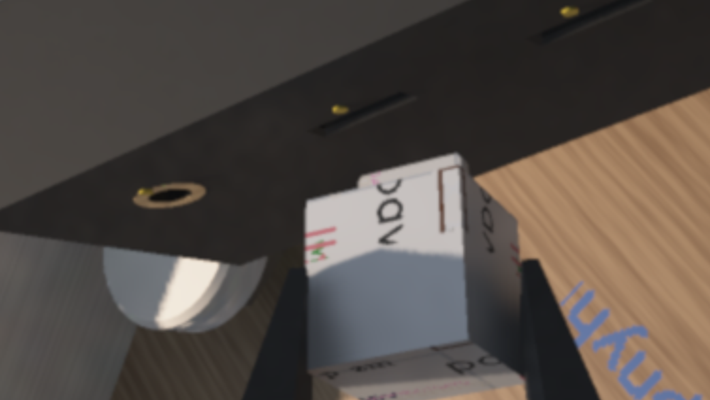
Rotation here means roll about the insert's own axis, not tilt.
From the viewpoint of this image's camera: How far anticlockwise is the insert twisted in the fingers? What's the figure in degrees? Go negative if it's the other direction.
25

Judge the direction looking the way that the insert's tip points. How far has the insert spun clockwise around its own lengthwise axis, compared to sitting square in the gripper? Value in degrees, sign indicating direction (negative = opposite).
-25
